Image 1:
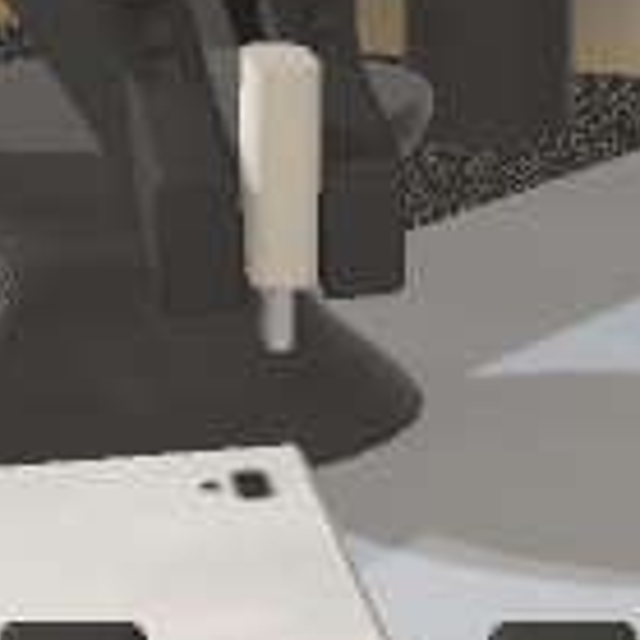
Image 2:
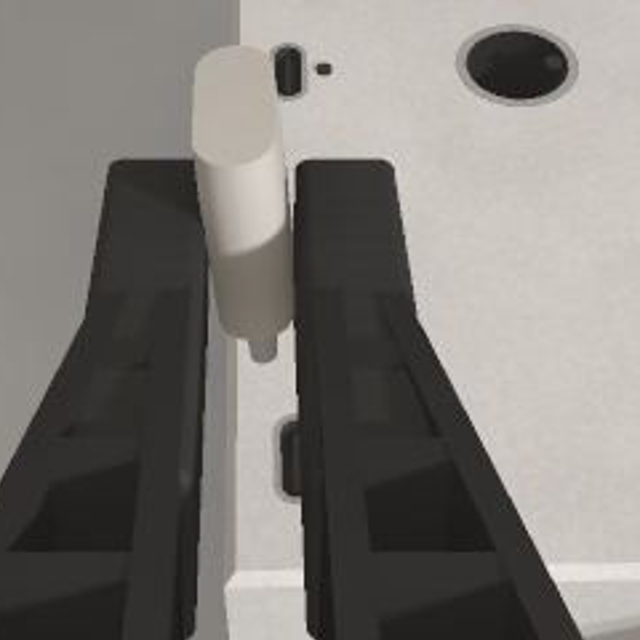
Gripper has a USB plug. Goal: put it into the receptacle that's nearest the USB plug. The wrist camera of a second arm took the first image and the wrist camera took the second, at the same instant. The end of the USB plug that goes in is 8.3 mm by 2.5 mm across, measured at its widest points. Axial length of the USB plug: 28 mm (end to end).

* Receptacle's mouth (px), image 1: (252, 484)
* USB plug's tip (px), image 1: (276, 340)
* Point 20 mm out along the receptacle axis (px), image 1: (243, 298)
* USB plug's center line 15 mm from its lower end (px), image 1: (278, 193)
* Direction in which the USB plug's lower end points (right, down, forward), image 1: [-0.02, 0.91, 0.40]
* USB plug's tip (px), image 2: (263, 329)
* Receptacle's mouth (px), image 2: (297, 458)
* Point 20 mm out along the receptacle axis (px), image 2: (292, 332)
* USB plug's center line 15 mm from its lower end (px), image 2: (248, 218)
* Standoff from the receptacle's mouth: 16.3 mm
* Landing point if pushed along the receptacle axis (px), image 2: (269, 431)
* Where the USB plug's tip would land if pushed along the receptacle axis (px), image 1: (282, 492)
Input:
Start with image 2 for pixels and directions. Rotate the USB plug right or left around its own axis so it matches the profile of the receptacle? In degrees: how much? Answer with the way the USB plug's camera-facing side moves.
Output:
0 degrees
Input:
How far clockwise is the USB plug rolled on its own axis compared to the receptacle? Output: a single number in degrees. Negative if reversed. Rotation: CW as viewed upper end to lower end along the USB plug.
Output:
0
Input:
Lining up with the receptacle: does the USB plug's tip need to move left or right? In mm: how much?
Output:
Right, 2.6 mm
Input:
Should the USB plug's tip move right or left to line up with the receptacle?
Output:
Right
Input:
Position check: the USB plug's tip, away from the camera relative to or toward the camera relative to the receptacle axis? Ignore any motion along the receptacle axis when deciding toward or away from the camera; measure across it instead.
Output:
Away
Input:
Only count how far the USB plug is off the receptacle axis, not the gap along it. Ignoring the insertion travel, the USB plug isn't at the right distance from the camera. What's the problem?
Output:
It's too far from the camera.
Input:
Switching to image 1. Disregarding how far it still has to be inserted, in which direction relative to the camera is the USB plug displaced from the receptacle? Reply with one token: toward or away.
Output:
toward
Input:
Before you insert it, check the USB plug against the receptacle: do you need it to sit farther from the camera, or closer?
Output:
Farther
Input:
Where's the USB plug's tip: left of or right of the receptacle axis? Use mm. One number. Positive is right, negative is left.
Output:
3.1
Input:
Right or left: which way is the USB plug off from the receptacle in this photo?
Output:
It's off to the right.
